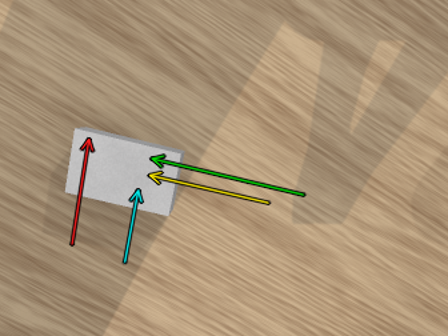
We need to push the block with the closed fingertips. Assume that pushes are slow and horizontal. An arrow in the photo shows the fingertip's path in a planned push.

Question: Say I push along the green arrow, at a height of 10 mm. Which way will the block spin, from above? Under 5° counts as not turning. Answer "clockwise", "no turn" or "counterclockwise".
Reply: counterclockwise
